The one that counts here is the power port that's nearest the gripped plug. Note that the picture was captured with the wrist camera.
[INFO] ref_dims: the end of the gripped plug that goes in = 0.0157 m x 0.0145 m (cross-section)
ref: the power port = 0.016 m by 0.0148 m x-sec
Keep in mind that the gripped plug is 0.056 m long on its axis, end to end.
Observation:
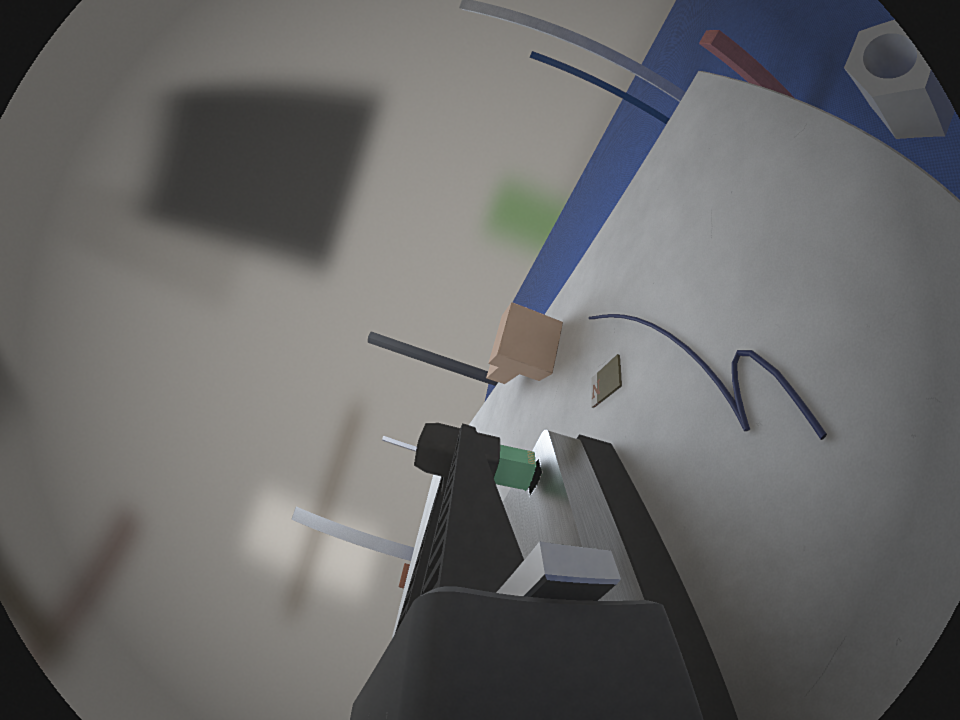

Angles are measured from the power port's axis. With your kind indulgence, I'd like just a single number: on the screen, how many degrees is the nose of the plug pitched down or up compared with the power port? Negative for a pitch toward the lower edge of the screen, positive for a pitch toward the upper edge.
+3°
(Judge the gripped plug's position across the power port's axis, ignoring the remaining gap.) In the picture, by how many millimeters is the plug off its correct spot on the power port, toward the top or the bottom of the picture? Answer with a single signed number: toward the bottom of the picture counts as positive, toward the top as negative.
-3 mm
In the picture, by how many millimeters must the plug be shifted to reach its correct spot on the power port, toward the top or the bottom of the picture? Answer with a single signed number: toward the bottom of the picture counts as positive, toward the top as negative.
+3 mm
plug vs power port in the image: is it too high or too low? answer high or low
high
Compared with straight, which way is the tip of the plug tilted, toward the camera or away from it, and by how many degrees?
Toward the camera, 8°
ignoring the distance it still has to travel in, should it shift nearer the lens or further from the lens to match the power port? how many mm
further from the lens, 4 mm
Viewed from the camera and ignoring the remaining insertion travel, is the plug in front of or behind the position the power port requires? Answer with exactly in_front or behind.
in_front
